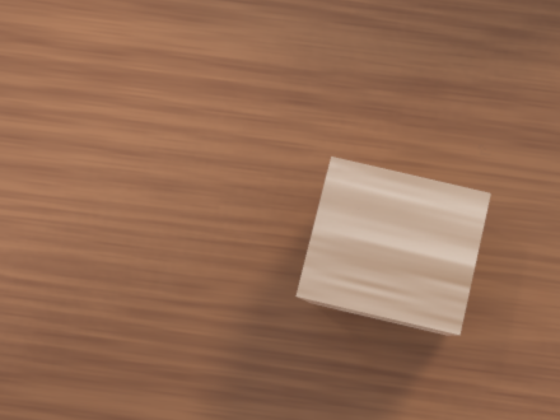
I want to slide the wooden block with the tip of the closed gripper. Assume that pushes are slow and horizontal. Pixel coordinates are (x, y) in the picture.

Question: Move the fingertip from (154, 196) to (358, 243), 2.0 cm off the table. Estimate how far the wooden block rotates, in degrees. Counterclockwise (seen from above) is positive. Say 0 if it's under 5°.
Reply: 0
